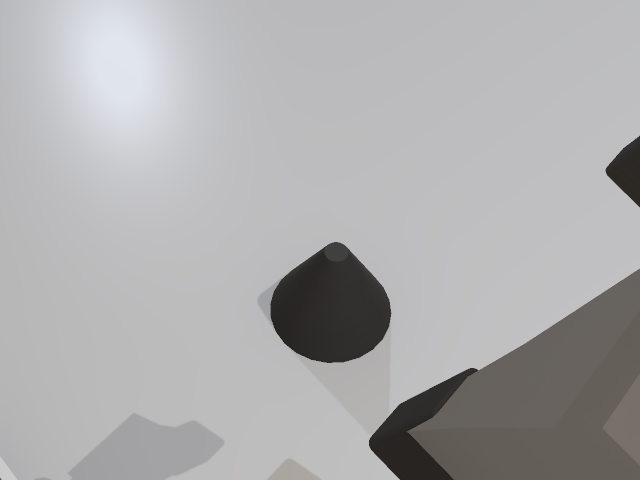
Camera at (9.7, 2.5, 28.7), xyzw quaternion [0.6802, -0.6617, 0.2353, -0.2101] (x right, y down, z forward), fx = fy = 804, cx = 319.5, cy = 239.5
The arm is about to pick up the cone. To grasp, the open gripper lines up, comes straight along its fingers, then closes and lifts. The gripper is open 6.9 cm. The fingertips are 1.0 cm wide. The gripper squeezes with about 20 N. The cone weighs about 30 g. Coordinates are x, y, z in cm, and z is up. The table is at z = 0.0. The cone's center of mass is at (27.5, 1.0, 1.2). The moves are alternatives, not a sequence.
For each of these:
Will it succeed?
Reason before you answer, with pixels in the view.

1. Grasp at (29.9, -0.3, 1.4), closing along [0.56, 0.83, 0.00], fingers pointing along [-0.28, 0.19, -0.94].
Open fingertips: (298, 207) and (435, 285)
Their height above the table: 1.4 cm
Way in: clear.
Between the pads: nothing. They close 0.6 cm short of it.
Answer: No.

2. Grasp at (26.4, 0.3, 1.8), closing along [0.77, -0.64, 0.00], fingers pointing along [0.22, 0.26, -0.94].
Open fingertips: (293, 367) and (404, 256)
Their height above the table: 1.8 cm
Way in: clear.
The fingers overlap it by 0.9 cm from their tips.
They meet a corner or a slope.
That's too steep for friction to hold.
Answer: No.
